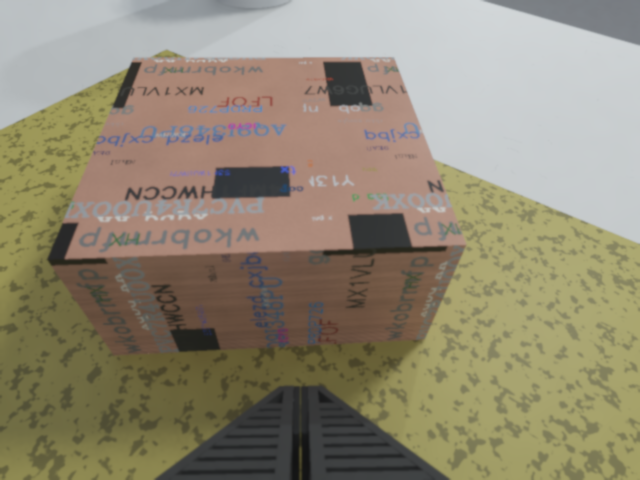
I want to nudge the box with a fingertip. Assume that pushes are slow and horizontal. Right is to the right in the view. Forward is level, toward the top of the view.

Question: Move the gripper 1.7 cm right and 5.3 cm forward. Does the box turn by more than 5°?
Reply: Yes.
